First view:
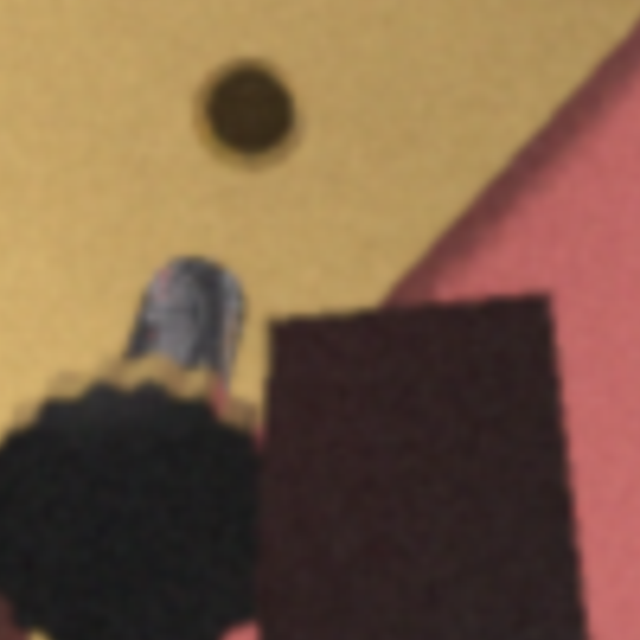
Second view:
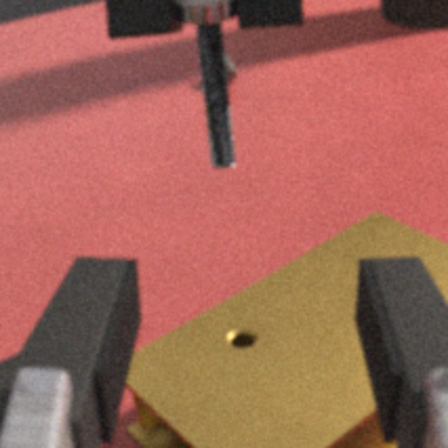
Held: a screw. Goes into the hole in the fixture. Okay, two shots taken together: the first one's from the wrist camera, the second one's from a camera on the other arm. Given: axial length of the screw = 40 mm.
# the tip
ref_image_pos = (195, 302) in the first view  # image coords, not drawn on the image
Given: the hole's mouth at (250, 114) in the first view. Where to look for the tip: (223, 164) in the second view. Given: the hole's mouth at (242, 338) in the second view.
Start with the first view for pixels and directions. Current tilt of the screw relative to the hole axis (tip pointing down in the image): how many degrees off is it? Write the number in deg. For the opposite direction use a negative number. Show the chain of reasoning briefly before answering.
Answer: Tip at (195, 302)
30 mm back along its center line: (150, 462)
If it were straight, that would be at (150, 462)
The difference has a component of 0.0 px down in the image
At about 19.71 px/mm, that's 0.0 / 19.71 = 0.0 mm
Its rear end leans asin(0.0 / 30) = 0° that way
So: 0

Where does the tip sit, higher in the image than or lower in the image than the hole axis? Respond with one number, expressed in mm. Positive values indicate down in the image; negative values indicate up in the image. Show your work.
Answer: Tip at (195, 302), hole at (250, 114)
Gap along the axis ≈ 53.3 mm
Pushed straight in, it lands at (248, 113)
Its miss has a component of 0.6 px up in the image
Scale that way ≈ 13.44 px/mm
Offset = 0.6 / 13.44 = 0.0 mm
So: 0.0

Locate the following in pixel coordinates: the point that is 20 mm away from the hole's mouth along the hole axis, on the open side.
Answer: (233, 174)

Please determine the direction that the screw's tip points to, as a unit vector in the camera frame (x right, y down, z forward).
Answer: [-0.06, -0.28, 0.96]

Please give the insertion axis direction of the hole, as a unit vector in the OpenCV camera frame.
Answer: [-0.06, -0.28, 0.96]

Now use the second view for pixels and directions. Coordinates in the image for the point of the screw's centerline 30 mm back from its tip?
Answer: (210, 40)

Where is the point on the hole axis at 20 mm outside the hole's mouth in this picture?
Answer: (235, 279)

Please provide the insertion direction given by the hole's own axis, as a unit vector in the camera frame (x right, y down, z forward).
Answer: [0.08, 0.88, 0.48]

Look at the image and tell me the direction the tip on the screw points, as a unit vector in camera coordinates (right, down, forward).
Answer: [0.08, 0.88, 0.48]

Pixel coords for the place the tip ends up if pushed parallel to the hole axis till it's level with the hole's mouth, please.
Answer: (242, 338)
